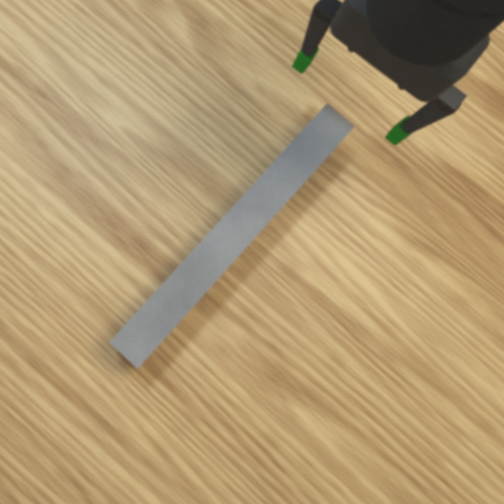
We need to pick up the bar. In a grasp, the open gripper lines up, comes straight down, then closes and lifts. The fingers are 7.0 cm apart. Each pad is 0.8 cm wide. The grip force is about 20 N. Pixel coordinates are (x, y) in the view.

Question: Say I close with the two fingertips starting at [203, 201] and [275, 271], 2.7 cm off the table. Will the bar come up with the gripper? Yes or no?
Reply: Yes
